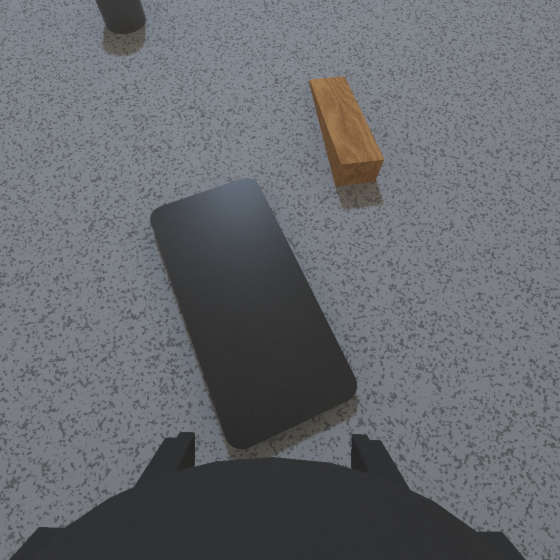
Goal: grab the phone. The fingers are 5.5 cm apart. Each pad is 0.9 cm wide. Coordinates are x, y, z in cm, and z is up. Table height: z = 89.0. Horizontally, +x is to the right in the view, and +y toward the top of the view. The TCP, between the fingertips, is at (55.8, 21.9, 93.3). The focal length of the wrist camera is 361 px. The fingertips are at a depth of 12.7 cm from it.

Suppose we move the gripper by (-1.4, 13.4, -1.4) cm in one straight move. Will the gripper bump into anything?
No

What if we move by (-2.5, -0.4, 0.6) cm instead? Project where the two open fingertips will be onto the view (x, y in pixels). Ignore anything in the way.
(114, 462) and (279, 464)

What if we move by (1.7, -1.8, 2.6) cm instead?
(232, 526) and (437, 528)

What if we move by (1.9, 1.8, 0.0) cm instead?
(249, 395) and (396, 397)

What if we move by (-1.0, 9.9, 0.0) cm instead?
(191, 209) and (311, 211)
